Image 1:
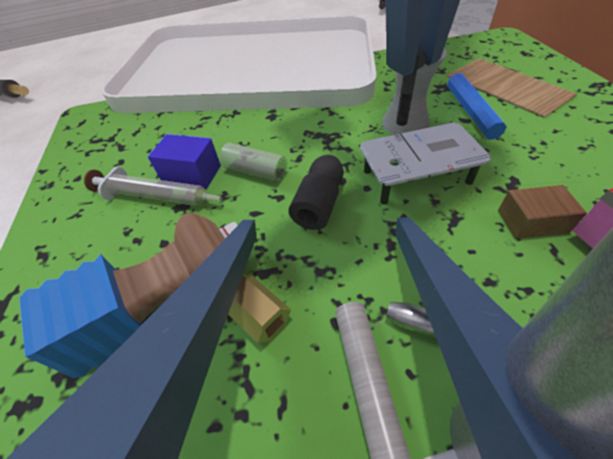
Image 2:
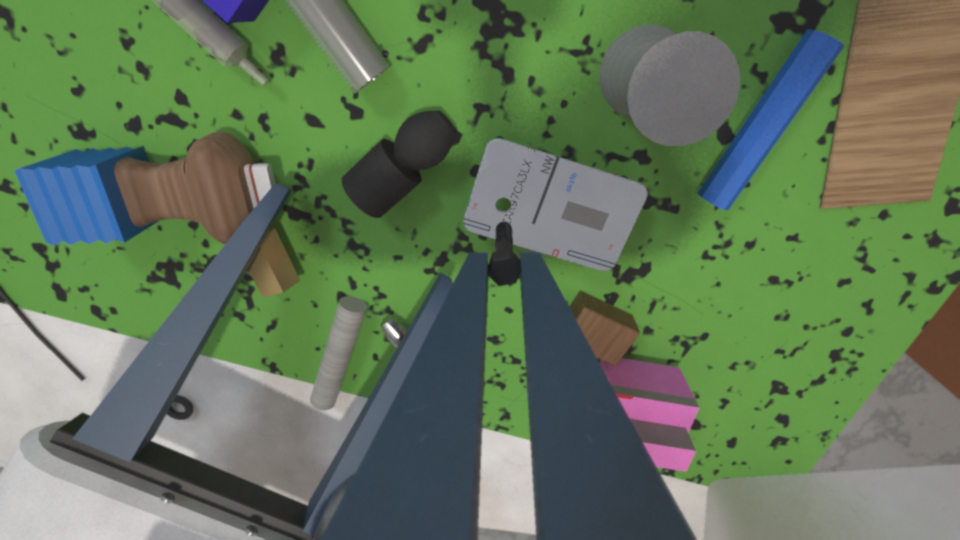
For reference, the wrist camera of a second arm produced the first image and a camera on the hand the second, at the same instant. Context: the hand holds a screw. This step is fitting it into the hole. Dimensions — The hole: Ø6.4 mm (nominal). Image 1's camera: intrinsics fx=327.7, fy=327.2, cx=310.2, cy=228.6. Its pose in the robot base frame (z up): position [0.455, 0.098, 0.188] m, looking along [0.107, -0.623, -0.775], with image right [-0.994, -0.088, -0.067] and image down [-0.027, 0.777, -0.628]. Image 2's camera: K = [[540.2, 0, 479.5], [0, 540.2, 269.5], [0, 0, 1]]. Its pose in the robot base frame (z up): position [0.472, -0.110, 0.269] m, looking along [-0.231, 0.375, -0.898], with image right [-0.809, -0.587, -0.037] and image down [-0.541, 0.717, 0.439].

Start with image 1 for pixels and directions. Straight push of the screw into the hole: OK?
Yes. It's lined up and straight, so push it straight in.
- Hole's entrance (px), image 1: (394, 162)
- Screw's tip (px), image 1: (401, 123)
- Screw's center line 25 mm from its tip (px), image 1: (409, 74)
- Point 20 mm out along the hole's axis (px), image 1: (399, 132)
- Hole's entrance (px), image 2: (503, 205)
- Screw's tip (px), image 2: (503, 228)
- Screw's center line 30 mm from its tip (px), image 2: (504, 264)
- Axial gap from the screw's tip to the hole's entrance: 25.4 mm
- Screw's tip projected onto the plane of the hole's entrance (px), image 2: (503, 205)
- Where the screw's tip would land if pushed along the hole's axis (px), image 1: (394, 162)
